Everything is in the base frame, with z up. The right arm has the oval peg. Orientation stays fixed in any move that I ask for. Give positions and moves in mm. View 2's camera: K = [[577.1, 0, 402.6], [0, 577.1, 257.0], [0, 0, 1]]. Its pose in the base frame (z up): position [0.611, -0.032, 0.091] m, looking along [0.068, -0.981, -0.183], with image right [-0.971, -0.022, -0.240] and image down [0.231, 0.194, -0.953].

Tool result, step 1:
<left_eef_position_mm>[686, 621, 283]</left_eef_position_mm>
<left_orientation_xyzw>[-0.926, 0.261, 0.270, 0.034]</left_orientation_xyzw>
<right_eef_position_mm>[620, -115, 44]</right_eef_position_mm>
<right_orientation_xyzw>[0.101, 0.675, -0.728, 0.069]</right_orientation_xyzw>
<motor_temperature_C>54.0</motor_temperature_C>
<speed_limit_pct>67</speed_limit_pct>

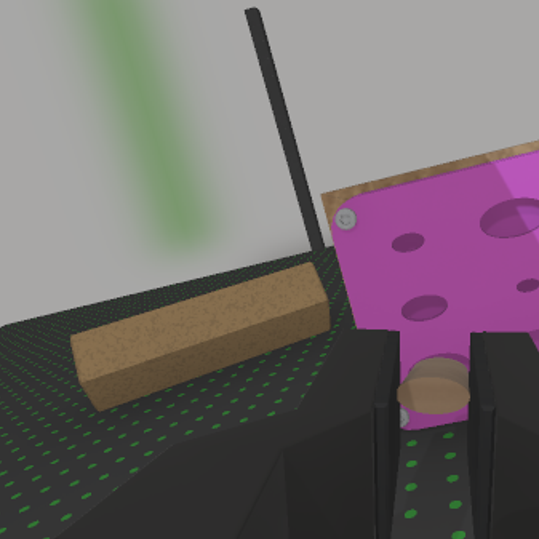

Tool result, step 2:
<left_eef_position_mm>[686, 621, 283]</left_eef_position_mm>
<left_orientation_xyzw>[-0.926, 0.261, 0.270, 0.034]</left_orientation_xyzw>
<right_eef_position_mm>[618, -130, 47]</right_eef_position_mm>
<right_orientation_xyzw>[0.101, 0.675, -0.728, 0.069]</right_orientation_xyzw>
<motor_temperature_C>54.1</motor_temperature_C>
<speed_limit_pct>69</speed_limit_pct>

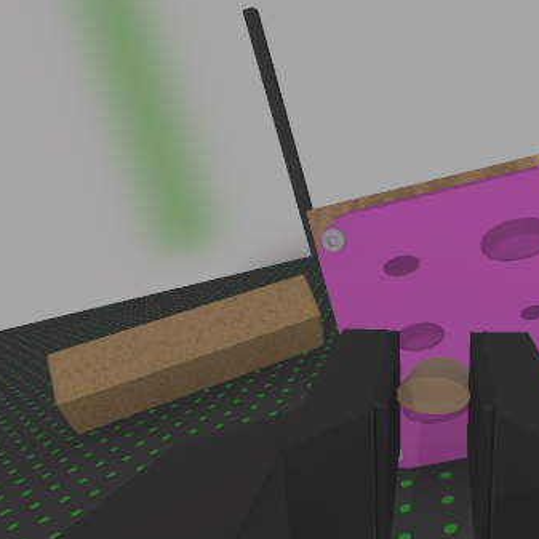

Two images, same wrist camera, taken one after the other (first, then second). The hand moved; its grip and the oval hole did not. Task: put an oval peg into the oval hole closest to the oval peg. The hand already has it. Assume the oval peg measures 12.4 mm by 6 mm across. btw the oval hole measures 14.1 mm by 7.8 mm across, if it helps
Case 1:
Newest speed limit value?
69%

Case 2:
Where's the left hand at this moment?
[686, 621, 283]
